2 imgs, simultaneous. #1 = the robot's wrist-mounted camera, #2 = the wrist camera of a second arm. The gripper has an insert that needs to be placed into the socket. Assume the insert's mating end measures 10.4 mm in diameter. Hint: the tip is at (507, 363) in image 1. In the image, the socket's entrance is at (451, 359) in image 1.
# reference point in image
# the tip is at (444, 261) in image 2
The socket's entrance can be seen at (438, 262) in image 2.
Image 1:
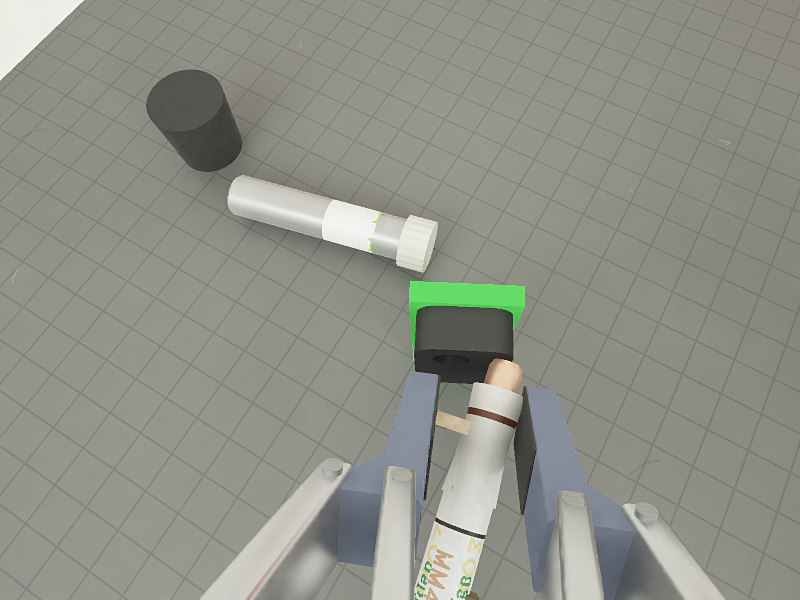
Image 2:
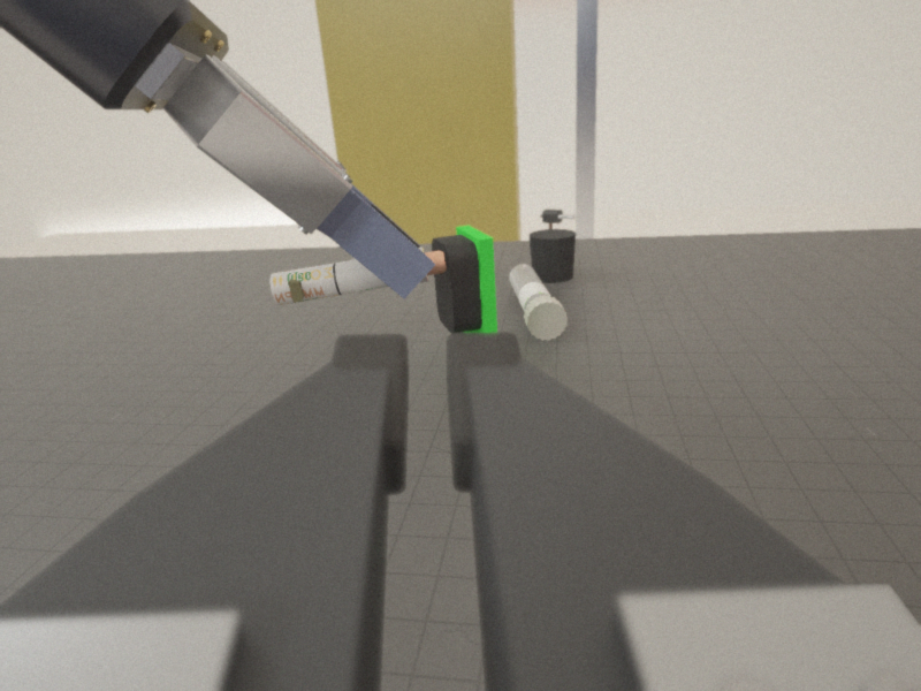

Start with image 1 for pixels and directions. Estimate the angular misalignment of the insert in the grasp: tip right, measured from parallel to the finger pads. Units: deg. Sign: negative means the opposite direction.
+11
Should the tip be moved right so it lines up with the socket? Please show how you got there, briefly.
Tip at (507, 363), socket at (451, 359)
Gap along the axis ≈ 1.6 mm
Pushed straight in, it lands at (507, 358)
Its miss has a component of 56.0 px right
Scale that way ≈ 3.21 px/mm
Offset = 56.0 / 3.21 = 17.4 mm
=> no
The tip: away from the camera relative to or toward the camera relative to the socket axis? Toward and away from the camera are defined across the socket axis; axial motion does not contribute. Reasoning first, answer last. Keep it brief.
Image 1: tip at (507, 363), socket at (451, 359)
Image 2: tip at (444, 261), socket at (438, 262)
Let g be the gap along the axis, d the offset away from image 1's camera, and s the offset to the right in image 1
s ≈ 17.5 mm
In image 1 it looks 0.4 mm out along the axis: 0.97 g + 0.26 d - 0.01 s = 0.4
In image 2 it looks -0.3 mm across the axis (down is positive): 0.98 d + 0.17 s = -0.3
Solving: g = 1.5 mm, d = -3.3 mm
=> toward
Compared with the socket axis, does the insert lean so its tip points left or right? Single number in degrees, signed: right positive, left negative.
+16
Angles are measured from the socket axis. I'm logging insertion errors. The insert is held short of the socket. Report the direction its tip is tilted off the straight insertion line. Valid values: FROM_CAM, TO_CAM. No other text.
TO_CAM
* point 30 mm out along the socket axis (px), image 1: (448, 456)
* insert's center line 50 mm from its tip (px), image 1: (459, 528)
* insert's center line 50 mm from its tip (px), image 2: (338, 279)
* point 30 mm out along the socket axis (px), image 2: (378, 271)
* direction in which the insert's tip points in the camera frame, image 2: [0.99, -0.16, -0.02]
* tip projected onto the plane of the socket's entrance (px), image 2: (448, 260)
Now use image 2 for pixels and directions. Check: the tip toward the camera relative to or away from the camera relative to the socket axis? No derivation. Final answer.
toward
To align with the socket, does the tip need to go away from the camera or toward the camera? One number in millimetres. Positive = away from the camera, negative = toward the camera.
+17.8
